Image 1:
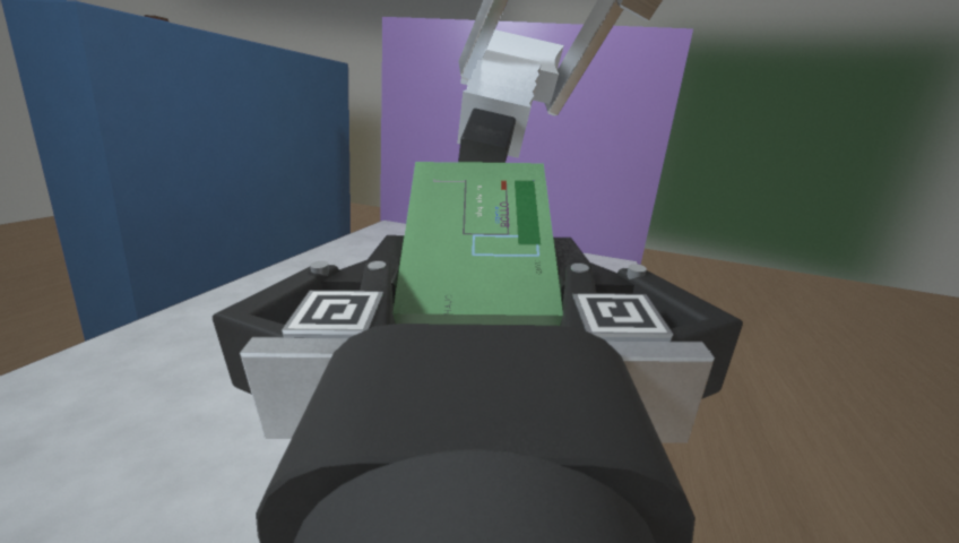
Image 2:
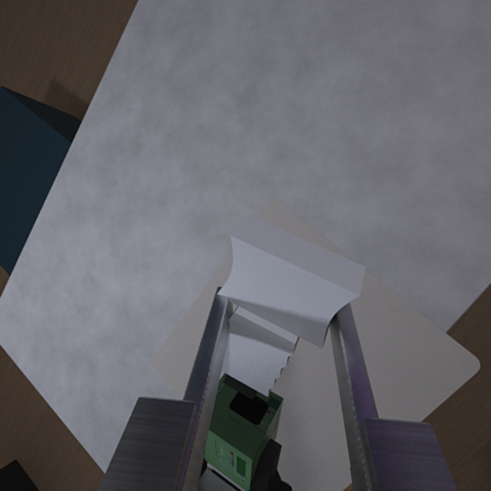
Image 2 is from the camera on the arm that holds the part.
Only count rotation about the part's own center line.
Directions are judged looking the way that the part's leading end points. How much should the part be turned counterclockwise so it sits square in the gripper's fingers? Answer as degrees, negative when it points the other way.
18
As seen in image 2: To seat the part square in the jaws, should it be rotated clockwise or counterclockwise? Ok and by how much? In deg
Counterclockwise, 18 degrees
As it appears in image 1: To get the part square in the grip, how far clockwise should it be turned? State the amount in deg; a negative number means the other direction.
18
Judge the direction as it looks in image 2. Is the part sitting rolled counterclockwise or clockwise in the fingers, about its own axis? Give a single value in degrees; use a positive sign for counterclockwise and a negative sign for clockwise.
-18
